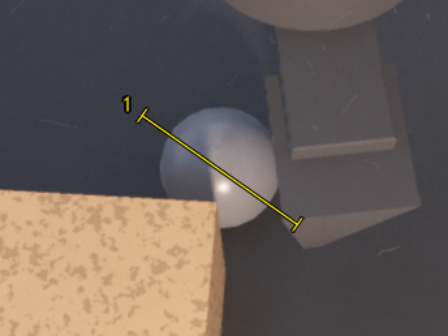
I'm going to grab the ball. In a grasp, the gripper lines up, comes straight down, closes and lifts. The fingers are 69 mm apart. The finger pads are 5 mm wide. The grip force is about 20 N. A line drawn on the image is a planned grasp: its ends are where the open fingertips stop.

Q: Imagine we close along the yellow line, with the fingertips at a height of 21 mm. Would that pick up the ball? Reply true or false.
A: true
